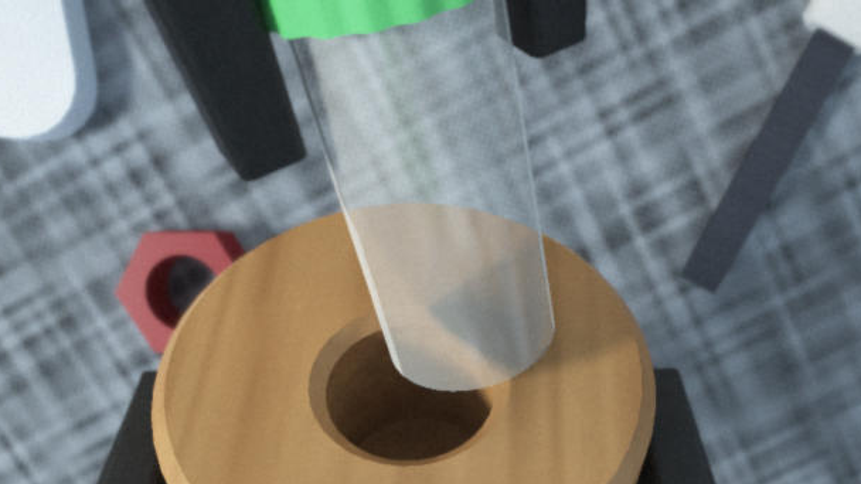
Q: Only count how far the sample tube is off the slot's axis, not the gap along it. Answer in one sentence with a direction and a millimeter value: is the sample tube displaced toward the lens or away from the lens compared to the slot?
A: It is displaced 4 mm away from the lens.
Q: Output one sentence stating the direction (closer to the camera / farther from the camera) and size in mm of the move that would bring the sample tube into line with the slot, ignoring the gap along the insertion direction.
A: Move it 4 mm closer to the camera.
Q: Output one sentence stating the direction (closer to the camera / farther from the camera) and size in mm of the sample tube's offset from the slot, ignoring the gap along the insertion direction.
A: The sample tube is 4 mm farther from the camera.
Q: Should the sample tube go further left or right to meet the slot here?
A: left
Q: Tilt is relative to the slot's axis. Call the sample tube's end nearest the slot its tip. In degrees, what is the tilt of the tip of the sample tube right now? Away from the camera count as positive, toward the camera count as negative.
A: -12°
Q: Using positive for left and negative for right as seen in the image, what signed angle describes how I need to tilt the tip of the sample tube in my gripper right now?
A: 10°
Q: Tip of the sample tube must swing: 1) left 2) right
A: 1
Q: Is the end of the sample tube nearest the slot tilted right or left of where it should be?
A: right
